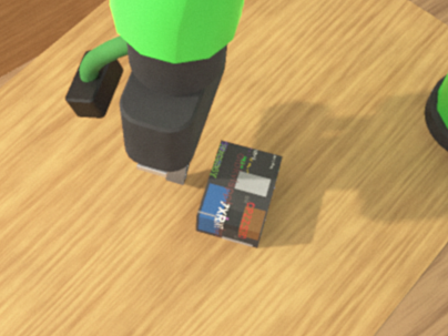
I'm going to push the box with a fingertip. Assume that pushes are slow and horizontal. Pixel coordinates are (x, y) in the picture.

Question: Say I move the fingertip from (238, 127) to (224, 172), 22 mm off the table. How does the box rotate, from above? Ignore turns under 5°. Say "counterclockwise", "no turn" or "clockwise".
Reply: counterclockwise
